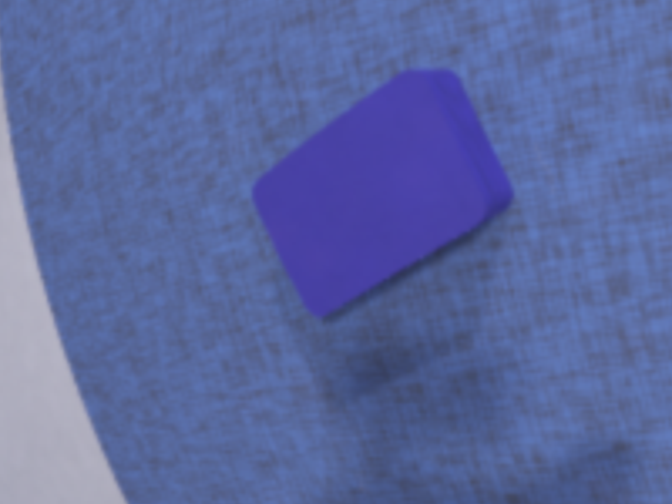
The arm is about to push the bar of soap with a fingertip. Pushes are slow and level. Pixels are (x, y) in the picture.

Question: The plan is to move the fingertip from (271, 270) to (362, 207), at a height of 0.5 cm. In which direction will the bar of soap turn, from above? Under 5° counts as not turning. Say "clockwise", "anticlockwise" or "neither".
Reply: neither
